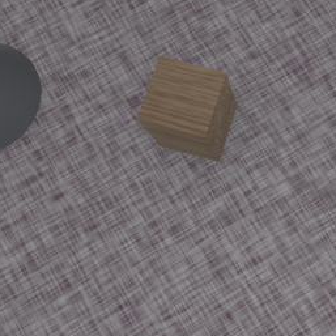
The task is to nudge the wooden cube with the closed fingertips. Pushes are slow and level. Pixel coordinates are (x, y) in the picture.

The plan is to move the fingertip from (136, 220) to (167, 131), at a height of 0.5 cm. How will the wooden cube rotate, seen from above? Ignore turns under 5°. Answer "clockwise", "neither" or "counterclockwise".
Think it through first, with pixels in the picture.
In the picture, it goes mostly up.
The center of mass is at (191, 111). Projected to the push's height, it's at (197, 122).
The push's line passes left of the center of mass.
Pushing up, left of the center of mass, turns it clockwise.
Answer: clockwise
